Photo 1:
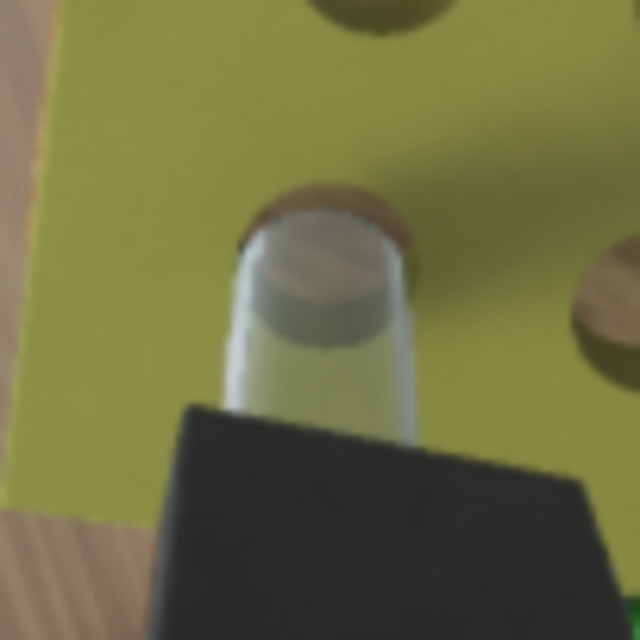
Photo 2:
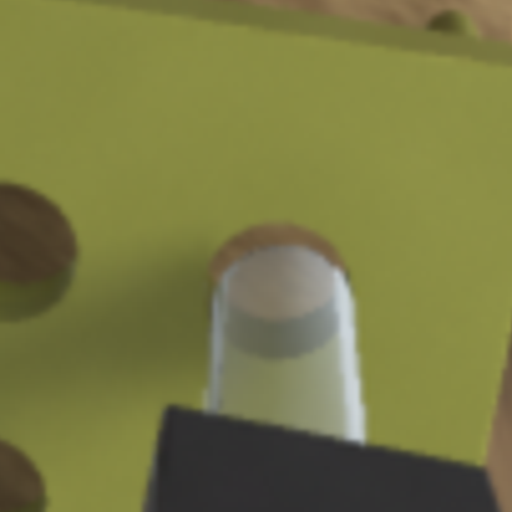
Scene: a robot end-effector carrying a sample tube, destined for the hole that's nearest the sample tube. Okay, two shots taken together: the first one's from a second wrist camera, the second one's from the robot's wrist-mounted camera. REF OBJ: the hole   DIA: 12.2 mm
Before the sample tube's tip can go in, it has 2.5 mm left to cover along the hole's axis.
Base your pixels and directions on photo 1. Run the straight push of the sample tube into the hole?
Yes. It's lined up and straight, so slide it straight in.
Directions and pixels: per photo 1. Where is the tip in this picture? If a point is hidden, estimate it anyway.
[321, 281]
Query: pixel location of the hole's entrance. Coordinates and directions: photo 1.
[328, 267]
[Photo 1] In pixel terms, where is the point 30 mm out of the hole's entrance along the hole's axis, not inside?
[328, 490]
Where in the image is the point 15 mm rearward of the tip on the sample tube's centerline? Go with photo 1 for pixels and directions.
[320, 384]
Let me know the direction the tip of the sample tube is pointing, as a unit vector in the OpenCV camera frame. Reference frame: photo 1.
[0.00, -0.29, 0.96]
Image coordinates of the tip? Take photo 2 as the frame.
[282, 304]
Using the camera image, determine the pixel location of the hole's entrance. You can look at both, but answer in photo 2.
[277, 292]
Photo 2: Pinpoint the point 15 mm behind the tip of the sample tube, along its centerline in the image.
[283, 389]
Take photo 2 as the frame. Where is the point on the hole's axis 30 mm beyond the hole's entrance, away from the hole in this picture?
[276, 476]
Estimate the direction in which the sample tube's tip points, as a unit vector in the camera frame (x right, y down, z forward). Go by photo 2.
[0.00, -0.29, 0.96]
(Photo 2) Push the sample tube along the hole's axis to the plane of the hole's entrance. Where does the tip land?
[282, 292]
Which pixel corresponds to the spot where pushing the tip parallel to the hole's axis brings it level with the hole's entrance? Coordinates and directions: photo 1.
[321, 266]
